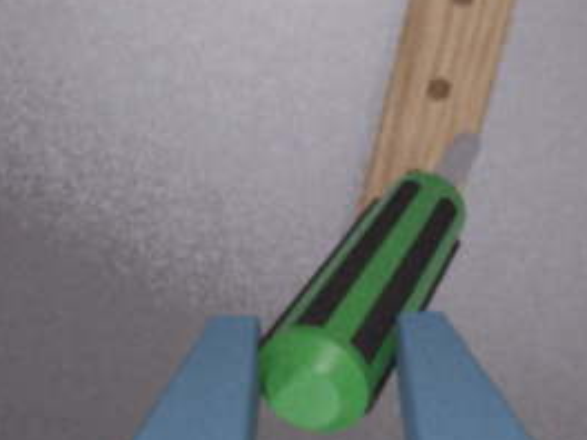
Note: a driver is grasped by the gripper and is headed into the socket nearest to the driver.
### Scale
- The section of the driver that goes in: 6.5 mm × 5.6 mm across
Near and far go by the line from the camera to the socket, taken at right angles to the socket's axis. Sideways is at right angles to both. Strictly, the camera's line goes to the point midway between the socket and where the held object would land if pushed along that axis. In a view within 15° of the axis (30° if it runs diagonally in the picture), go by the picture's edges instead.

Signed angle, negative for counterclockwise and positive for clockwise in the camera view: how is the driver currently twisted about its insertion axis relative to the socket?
-13°

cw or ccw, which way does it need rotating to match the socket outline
cw

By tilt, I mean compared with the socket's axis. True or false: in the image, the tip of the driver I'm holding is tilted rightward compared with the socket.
True

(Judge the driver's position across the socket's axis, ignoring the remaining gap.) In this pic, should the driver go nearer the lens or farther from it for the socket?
Farther

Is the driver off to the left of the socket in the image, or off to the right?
It's off to the right.

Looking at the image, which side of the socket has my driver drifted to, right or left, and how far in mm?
Right, 2 mm

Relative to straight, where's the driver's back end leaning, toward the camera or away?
It's leaning toward the camera.

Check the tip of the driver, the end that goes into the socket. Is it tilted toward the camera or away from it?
Away from it

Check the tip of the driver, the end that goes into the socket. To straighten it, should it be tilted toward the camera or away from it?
Toward the camera
